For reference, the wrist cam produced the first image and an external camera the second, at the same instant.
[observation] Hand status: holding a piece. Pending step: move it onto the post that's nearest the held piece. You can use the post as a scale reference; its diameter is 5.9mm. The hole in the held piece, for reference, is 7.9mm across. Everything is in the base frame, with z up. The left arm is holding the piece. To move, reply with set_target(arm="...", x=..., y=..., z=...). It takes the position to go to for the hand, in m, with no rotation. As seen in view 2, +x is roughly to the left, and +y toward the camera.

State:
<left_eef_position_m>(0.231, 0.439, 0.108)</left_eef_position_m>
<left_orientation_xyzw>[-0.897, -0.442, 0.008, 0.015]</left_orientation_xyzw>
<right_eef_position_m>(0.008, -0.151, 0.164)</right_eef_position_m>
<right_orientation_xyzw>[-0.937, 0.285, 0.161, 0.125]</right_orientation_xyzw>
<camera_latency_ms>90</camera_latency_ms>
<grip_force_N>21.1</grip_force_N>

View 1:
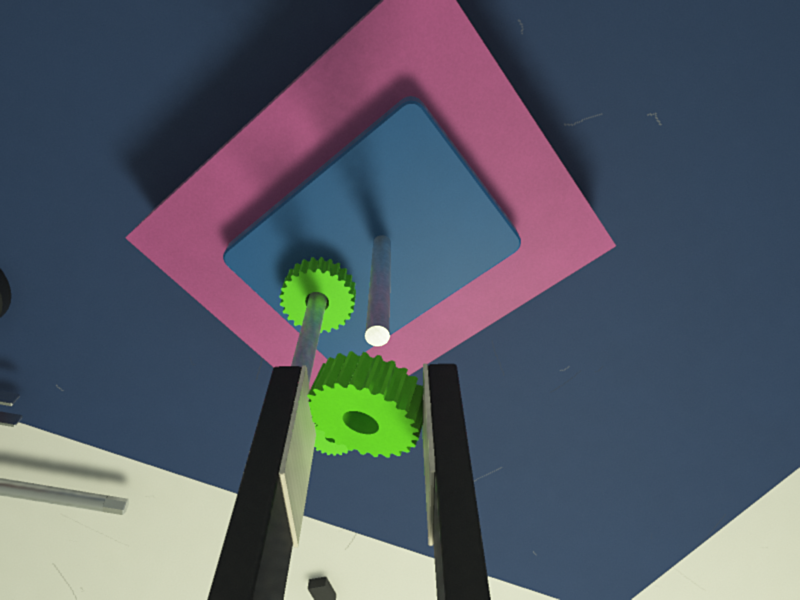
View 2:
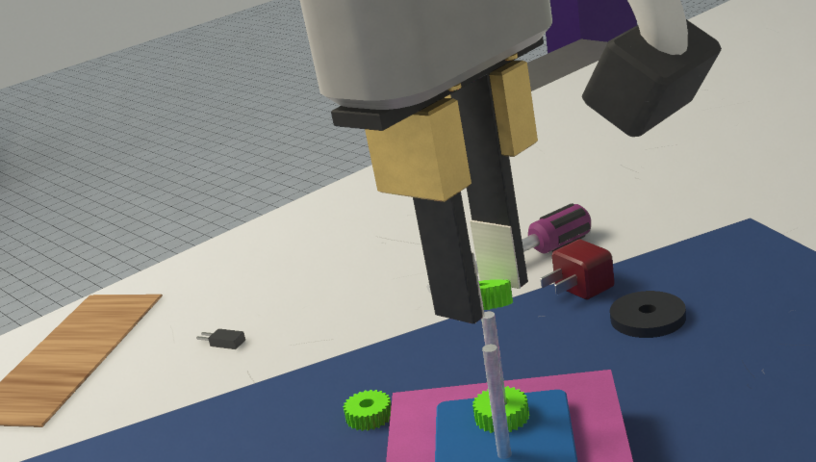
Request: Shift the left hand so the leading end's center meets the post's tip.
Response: set_target(arm="left", x=0.230, y=0.440, z=0.089)
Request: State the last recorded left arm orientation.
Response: [-0.897, -0.442, 0.008, 0.015]
